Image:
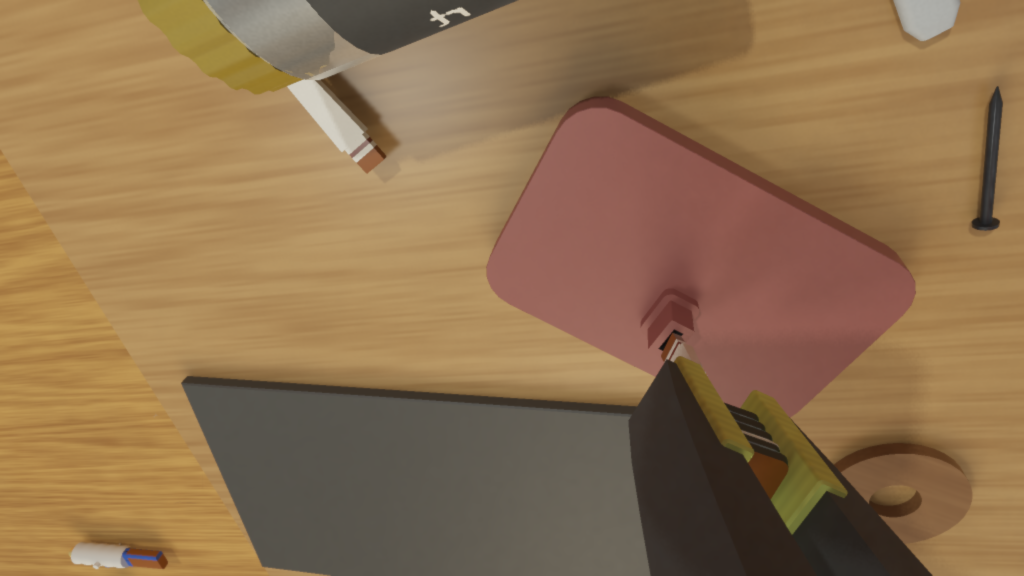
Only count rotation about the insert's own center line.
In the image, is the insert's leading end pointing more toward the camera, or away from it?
Away
